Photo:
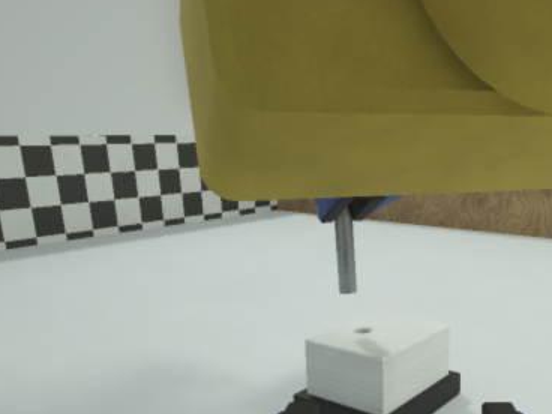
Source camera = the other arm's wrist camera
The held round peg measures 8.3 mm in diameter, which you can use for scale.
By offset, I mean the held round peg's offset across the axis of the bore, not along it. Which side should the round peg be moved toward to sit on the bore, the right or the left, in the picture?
right

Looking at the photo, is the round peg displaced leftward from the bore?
Yes

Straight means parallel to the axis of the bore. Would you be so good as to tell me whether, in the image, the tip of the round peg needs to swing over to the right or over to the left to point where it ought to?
It needs to swing 2° over to the left.

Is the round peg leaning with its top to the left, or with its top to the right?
Top to the left

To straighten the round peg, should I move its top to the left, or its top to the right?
Top to the right

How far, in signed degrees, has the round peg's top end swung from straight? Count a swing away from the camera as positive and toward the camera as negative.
+6°
